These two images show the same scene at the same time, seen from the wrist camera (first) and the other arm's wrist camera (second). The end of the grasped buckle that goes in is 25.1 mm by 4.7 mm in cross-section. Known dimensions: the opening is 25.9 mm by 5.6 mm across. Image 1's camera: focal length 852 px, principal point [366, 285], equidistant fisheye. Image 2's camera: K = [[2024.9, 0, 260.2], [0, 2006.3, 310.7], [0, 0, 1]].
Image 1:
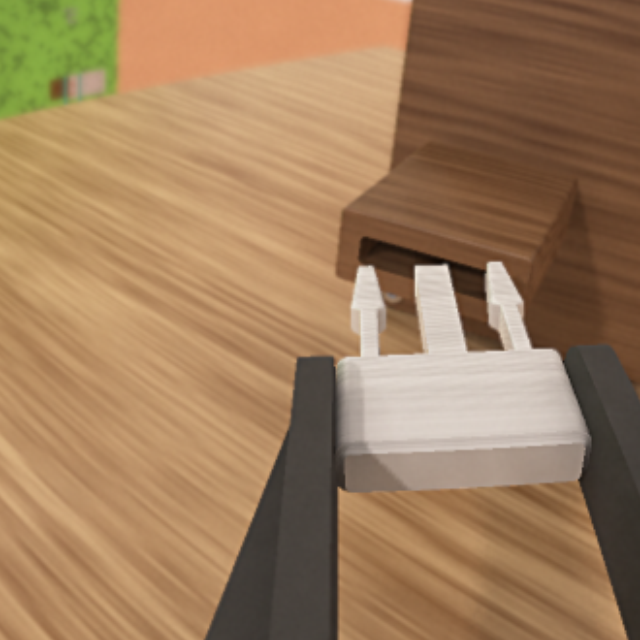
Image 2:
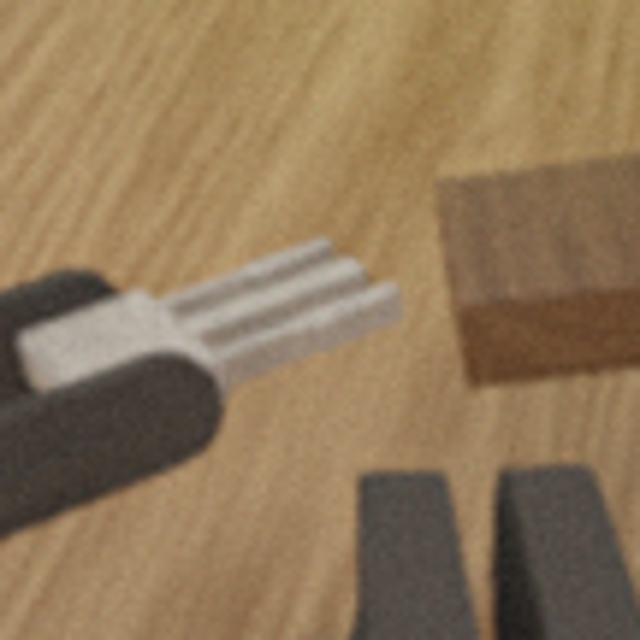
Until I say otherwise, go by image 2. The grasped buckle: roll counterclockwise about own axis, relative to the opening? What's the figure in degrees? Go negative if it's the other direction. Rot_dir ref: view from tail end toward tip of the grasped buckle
8

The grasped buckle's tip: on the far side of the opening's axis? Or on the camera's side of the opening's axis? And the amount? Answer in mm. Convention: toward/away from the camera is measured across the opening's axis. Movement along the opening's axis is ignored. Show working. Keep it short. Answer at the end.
Image 2: tip at [363, 277], opening at [449, 281]
Image 1: tip at [430, 277], opening at [428, 269]
Let g be the gap along the axis, d the offset away from image 2's camera, and s the offset downward in image 2
s ≈ -2.0 mm
In image 2 it looks 11.4 mm out along the axis: 1.0 g + 0.04 d = 11.4
In image 1 it looks 0.8 mm out along the axis: 0.5 g + 0.75 d + 0.43 s = 0.8
Solving: g = 11.6 mm, d = -5.5 mm
=> camera's side, 5.5 mm

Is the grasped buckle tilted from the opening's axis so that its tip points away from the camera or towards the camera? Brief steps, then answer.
If it were straight, the grasped buckle would be seen about 90° from end-on
It's seen about 70° from end-on
Its tail end leans 90 - 70 = 20° towards the camera, so its tip points away from the camera
=> away

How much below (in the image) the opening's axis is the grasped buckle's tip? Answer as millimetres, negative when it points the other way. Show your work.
Tip at [363, 277], opening at [449, 281]
Gap along the axis ≈ 11.6 mm
Pushed straight in, it lands at [448, 266]
Its miss has a component of 14.4 px up in the image
Scale that way ≈ 7.29 px/mm
Offset = 14.4 / 7.29 = 2.0 mm
=> -2.0

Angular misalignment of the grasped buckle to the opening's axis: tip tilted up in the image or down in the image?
up

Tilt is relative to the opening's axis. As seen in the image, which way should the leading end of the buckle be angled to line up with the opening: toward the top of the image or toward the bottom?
bottom
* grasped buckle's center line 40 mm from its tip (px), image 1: [460, 440]
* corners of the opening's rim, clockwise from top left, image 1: [360, 234], [503, 275], [497, 304], [357, 263]
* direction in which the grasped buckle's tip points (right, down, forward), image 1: [-0.02, -0.48, 0.88]
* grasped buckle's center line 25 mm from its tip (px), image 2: [196, 341]
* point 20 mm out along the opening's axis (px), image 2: [304, 299]
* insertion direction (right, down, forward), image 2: [0.99, -0.13, -0.06]
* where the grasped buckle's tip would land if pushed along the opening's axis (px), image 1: [452, 250]
